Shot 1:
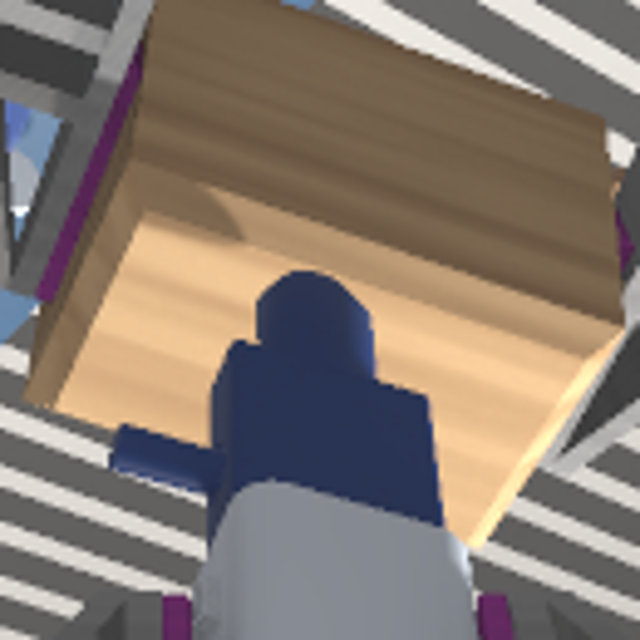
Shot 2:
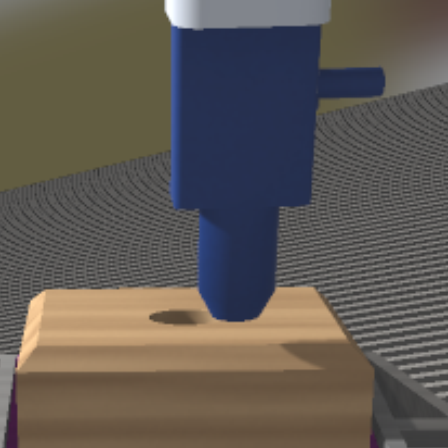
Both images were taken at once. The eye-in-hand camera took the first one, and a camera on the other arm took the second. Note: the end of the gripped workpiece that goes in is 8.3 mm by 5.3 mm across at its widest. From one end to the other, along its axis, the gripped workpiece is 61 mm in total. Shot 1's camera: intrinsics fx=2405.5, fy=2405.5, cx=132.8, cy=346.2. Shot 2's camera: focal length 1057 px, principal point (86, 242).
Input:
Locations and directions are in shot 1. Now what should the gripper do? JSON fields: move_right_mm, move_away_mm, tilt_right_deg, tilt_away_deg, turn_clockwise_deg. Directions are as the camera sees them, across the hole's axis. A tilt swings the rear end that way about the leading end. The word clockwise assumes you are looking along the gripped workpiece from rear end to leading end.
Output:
{"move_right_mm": 1.0, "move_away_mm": 10.9, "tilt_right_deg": -3, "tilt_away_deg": 8, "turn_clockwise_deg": 2}
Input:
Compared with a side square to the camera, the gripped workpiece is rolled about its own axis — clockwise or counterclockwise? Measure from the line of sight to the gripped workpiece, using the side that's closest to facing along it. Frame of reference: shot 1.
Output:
Clockwise
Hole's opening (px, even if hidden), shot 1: (321, 375)
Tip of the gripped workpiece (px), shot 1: (313, 292)
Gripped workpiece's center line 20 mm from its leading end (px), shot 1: (322, 457)
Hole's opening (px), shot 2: (185, 317)
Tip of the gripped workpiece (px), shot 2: (235, 314)
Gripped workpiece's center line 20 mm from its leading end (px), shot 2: (241, 136)
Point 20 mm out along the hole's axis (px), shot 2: (186, 148)
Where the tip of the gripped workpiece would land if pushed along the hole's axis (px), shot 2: (235, 346)
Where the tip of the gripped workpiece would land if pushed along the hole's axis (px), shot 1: (314, 259)
